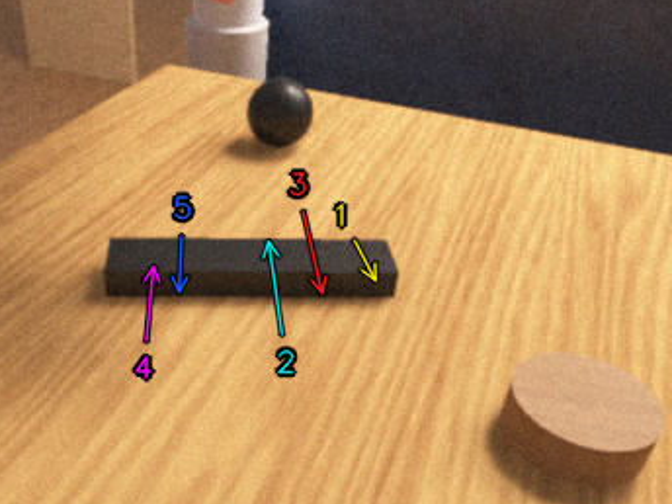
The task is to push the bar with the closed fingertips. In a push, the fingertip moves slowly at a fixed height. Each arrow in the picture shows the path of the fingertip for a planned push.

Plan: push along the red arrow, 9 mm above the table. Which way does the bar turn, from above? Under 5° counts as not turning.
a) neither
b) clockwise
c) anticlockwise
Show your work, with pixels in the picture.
The push goes from (303, 211) to (322, 292).
In the picture, it goes mostly down.
The center of mass is at (250, 267).
The push's line passes right of the center of mass.
Pushing down, right of the center of mass, turns it clockwise.
Answer: b
